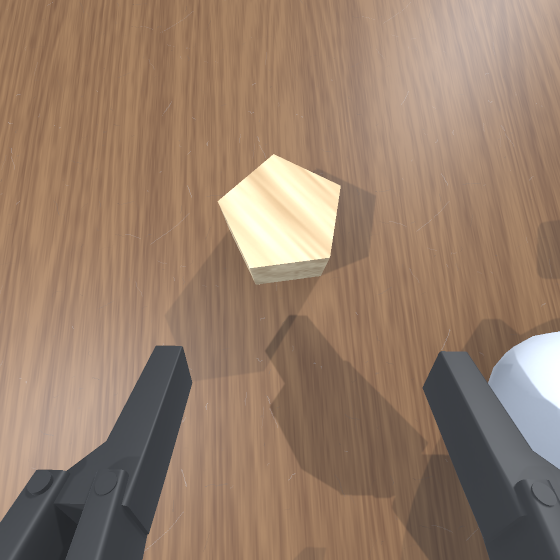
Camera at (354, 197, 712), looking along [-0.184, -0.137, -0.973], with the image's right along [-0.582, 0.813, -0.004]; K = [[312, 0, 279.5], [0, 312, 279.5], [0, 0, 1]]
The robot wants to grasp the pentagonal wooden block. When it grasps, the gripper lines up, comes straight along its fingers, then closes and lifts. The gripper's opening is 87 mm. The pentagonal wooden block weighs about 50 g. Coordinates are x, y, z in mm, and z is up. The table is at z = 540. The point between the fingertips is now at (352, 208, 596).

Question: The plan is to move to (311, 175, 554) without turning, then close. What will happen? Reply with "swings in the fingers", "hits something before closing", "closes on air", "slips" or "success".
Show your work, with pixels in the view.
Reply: Open fingertips: (211, 259) and (376, 262)
Their height above the table: 14 mm
Way in: clear.
The fingers overlap it by 21 mm from their tips.
Width at the pads: 45 mm
Once gripped, the pads press on it about 20° from head-on.
Weight: about 50 g
Center of mass: (282, 226)
The pads can hold that.
Answer: success
